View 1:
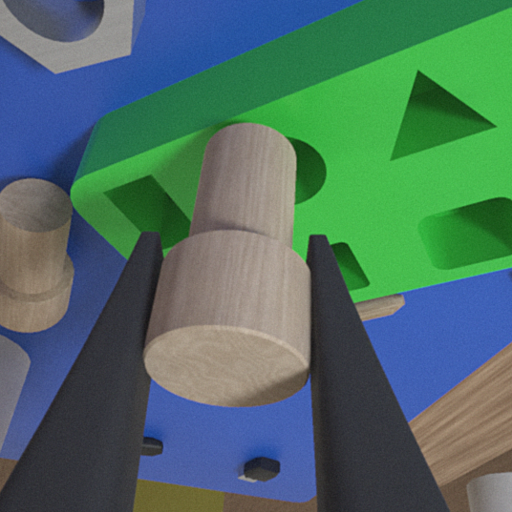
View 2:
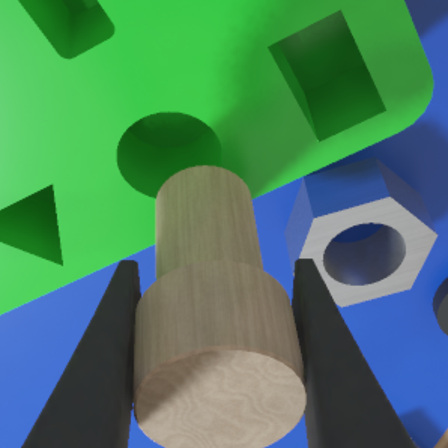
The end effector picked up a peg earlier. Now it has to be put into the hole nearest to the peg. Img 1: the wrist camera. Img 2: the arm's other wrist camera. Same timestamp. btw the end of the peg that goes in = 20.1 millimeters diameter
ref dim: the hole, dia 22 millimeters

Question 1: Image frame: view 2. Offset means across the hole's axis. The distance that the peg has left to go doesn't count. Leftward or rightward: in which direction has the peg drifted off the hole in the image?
Rightward
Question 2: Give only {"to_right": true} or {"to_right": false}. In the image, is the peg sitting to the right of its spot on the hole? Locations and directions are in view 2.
{"to_right": true}
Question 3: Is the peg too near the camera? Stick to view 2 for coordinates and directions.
No
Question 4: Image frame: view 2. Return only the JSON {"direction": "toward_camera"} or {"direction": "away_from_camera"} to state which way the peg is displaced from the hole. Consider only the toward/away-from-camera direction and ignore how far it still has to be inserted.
{"direction": "away_from_camera"}
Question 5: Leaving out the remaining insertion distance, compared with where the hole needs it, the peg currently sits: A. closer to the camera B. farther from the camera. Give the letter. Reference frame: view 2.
B
